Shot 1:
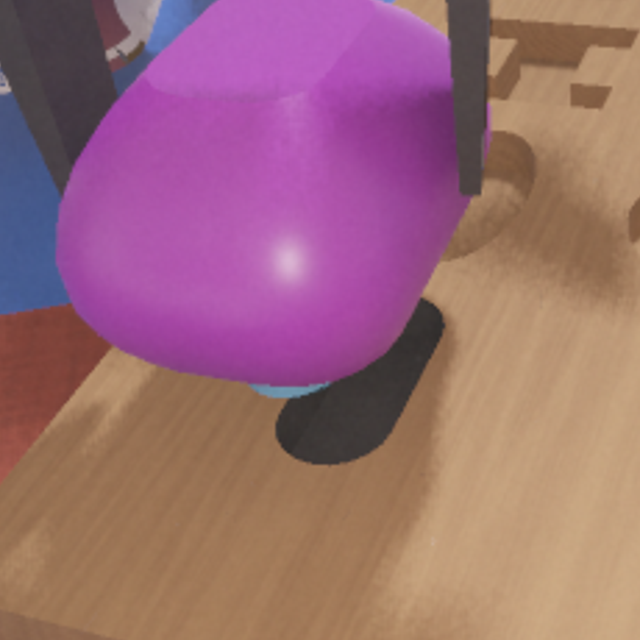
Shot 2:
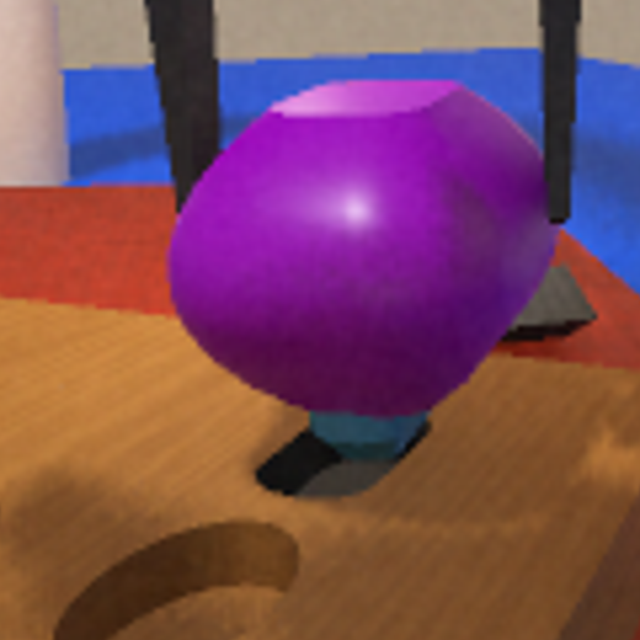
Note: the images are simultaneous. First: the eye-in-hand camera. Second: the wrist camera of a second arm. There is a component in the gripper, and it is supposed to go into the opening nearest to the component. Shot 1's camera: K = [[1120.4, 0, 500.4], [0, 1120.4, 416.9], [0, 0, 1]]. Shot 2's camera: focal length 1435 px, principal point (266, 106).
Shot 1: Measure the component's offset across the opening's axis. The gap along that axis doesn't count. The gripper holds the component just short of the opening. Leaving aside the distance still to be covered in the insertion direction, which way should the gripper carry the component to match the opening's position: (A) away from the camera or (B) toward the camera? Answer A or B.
B
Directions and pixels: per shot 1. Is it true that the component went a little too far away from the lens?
Yes
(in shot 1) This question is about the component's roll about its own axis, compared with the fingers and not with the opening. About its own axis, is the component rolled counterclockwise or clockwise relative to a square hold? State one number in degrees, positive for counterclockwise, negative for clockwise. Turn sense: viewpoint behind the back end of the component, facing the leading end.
-14
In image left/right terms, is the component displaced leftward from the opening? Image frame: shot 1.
Yes
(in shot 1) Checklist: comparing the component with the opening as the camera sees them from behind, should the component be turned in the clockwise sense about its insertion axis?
Yes
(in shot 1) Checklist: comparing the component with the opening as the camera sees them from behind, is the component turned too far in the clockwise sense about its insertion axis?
No
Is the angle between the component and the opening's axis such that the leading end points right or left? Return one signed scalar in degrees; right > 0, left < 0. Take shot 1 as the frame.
-2
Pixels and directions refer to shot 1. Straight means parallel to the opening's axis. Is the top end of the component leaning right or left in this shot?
Right.
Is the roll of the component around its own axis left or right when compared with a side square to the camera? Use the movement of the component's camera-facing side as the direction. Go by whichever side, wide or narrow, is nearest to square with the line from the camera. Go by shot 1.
left
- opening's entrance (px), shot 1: (363, 372)
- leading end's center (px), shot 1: (323, 349)
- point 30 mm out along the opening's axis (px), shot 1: (322, 184)
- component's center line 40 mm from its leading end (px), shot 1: (271, 71)
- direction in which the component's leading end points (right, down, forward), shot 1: [0.03, 0.73, 0.69]
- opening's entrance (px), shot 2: (346, 448)
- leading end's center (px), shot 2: (385, 433)
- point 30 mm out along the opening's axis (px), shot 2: (343, 222)
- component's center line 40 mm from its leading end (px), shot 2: (369, 126)
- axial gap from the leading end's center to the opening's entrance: 0.3 cm
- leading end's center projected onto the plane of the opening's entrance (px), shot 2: (385, 455)
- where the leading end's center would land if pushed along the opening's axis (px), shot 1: (327, 364)
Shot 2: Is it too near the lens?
Yes
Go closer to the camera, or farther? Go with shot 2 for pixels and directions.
Farther.
